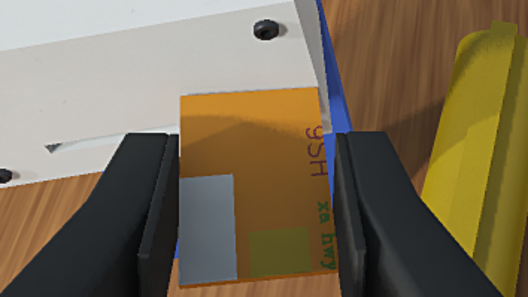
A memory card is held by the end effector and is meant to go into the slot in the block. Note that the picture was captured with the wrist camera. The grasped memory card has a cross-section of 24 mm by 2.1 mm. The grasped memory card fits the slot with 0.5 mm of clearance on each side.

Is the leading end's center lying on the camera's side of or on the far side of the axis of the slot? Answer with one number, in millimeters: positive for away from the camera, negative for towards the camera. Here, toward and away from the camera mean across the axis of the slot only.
-16.0
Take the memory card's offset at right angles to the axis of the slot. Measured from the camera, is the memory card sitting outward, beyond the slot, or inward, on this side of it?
Inward
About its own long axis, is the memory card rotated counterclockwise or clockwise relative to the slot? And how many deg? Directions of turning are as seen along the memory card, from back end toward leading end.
12° clockwise
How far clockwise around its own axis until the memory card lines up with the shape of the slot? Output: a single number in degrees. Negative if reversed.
-12
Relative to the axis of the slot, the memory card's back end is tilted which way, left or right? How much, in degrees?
1° right
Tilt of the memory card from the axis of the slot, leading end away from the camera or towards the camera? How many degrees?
1° towards
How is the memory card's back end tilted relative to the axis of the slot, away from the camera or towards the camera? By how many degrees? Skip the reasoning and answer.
1° away
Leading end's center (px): [249, 93]
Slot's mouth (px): [113, 138]
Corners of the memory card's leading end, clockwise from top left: [180, 95], [316, 86], [316, 92], [180, 101]
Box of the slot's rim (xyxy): [44, 123, 181, 153]
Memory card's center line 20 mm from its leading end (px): [255, 202]
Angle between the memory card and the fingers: 33°
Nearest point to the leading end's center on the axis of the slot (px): [112, 140]
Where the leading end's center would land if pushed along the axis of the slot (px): [249, 91]
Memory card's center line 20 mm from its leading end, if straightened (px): [252, 201]
